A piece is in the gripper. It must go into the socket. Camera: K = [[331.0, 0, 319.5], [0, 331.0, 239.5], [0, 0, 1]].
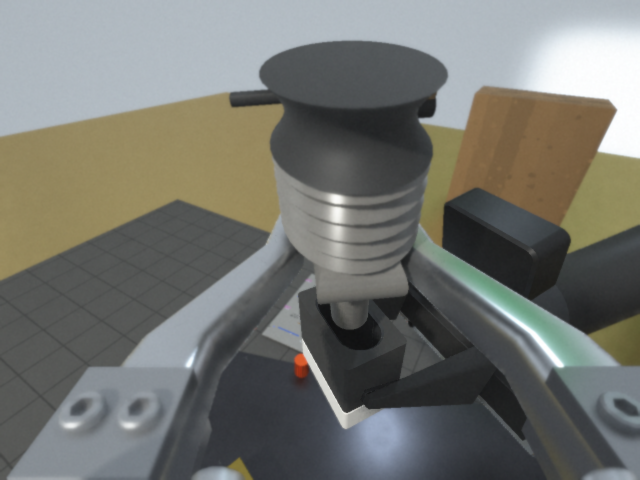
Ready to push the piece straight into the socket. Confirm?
Not yet. Swing the piece's rear end 6.1 degrees to the far side, pivoting on its tip. Twist it 21.6 degrees counterclockwise, as seen from its rear end. Then slide it straight in.
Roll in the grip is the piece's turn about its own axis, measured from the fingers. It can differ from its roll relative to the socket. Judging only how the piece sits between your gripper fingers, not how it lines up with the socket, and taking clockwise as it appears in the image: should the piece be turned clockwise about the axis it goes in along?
Yes
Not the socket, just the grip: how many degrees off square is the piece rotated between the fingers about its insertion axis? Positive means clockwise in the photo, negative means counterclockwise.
-5.1°
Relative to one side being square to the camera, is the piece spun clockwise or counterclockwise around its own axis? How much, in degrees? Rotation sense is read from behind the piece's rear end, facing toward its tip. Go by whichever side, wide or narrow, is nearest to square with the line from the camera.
8.7 degrees counterclockwise
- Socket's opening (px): (348, 315)
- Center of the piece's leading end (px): (346, 298)
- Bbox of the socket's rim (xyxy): [317, 288, 381, 348]
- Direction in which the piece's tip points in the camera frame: [0.04, 0.76, 0.65]
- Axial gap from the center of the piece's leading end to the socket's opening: 11.0 mm
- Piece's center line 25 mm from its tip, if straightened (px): (347, 248)
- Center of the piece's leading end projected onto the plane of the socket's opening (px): (345, 317)
